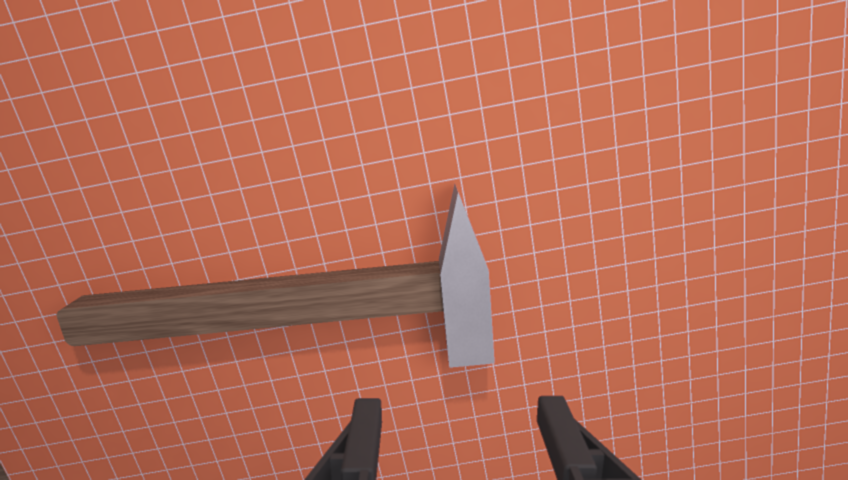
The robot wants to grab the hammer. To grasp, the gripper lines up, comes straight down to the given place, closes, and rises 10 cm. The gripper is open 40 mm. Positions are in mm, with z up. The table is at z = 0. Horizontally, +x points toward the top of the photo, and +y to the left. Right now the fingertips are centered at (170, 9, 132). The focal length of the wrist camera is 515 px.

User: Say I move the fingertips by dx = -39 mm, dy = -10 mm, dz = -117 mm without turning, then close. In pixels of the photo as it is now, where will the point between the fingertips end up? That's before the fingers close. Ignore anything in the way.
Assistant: (458, 332)

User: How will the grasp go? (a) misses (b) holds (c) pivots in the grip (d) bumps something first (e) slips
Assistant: b

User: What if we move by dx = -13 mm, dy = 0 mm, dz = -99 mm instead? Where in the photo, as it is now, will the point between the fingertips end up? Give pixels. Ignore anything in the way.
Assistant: (441, 300)

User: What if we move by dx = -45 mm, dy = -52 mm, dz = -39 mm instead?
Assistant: (594, 448)

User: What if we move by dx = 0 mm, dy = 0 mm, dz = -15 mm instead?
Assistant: (455, 377)

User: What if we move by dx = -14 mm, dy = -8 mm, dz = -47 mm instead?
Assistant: (470, 361)

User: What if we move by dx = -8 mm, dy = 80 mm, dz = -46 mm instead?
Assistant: (218, 351)

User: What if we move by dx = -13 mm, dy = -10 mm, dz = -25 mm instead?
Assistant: (484, 395)

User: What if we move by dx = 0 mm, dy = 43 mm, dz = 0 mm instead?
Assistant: (291, 411)

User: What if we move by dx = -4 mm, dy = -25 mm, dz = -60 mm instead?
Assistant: (513, 318)
